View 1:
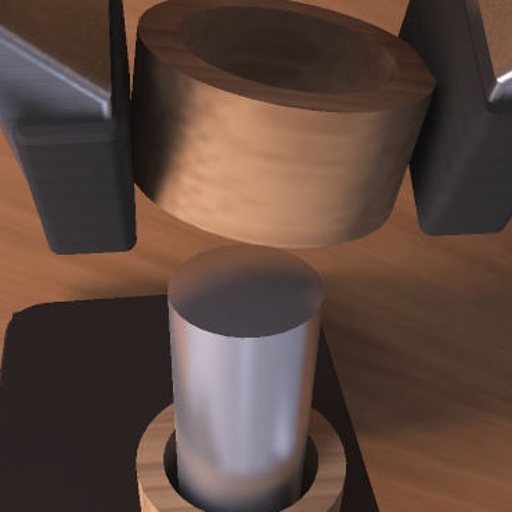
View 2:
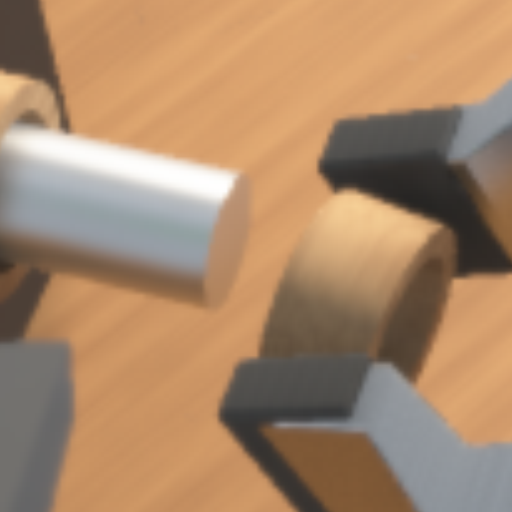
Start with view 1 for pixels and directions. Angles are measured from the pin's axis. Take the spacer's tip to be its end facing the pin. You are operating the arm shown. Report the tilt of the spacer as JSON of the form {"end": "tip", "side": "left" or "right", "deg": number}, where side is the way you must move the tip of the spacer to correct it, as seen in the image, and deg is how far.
{"end": "tip", "side": "right", "deg": 9}

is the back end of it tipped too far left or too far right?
right

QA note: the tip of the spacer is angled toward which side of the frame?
Left

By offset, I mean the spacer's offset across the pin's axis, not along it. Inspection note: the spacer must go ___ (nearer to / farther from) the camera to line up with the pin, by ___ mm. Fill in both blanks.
Nearer to, 5.4 mm

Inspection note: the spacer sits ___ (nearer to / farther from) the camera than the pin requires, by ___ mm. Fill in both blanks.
Farther from, 5.4 mm

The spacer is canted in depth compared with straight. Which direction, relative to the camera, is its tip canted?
Toward the camera

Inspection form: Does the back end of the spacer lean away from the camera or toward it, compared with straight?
The back end leans 2° away from the camera.

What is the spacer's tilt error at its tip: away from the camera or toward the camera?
The tip is off by 2° toward the camera.

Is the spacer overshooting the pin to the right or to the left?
right
